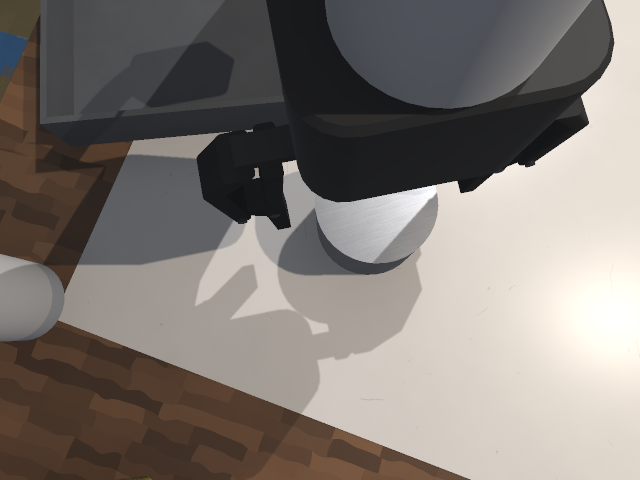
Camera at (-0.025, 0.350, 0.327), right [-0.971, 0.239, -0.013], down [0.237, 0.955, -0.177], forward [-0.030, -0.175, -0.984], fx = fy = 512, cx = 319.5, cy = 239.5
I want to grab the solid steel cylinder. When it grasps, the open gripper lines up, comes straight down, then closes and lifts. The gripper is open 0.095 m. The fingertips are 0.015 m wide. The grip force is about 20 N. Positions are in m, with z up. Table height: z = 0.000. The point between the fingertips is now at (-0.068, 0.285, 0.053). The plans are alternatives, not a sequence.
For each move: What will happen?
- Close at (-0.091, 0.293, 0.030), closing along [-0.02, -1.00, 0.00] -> It slips out of the fingers as they lift.
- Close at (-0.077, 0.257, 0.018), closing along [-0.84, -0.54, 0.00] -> A finger hits the solid steel cylinder on the way in.
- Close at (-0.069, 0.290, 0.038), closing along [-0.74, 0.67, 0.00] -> It's held firmly, and lifts cleanly.
